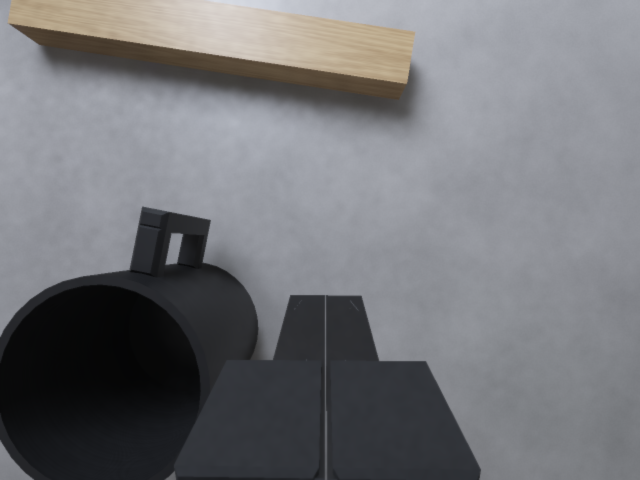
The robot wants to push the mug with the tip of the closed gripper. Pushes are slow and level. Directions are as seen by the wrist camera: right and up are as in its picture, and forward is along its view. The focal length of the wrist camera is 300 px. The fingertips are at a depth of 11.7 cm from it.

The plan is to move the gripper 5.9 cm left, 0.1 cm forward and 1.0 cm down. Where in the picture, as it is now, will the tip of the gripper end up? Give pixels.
(175, 341)

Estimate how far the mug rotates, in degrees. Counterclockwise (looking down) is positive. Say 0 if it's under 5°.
0

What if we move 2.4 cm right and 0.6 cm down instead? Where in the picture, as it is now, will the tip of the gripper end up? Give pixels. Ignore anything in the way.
(387, 333)

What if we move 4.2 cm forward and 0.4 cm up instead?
(324, 288)
